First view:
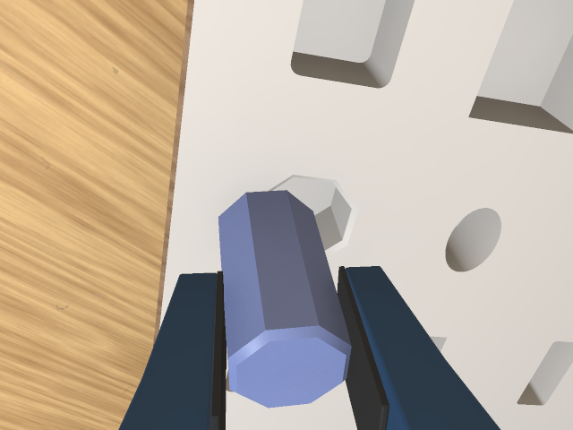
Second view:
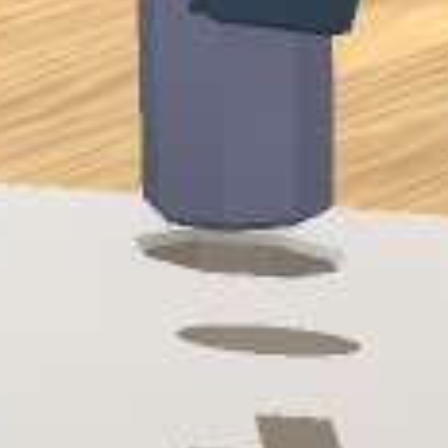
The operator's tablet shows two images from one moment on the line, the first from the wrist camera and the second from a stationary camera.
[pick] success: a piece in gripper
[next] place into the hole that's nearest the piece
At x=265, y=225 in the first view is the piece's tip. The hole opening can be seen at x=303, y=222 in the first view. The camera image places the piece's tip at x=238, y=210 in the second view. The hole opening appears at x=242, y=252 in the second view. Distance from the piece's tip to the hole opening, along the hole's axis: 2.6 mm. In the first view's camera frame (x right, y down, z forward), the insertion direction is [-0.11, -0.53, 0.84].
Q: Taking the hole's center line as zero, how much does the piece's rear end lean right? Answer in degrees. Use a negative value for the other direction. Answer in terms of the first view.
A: 0.8
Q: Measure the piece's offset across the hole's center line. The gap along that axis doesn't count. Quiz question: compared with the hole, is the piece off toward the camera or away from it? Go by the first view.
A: Toward it
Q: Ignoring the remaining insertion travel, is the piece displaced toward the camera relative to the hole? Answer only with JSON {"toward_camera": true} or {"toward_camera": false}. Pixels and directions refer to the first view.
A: {"toward_camera": true}
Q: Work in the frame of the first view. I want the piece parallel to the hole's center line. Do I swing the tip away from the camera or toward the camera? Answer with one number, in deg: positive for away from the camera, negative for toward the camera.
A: 6.1
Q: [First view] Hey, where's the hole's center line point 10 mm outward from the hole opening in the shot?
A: x=310, y=252
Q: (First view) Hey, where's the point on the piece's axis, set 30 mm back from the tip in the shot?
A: x=287, y=350
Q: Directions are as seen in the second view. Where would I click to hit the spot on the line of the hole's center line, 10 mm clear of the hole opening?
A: x=249, y=152
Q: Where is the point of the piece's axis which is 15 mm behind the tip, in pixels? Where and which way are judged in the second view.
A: x=235, y=63
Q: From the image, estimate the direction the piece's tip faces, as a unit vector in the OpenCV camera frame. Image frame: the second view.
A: [-0.04, 0.94, 0.33]
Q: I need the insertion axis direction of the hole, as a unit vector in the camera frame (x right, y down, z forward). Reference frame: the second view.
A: [-0.12, 0.96, 0.26]
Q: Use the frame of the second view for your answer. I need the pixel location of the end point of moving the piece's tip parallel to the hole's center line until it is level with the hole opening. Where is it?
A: x=236, y=235
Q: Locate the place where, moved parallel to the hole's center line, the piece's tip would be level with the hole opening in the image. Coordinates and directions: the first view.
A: x=264, y=218
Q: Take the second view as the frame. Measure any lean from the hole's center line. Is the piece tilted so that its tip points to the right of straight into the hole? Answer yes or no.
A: yes
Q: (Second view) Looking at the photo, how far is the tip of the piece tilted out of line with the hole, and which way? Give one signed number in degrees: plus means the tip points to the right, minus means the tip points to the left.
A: 5.2°
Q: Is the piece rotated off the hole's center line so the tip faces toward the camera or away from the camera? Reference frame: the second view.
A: Away
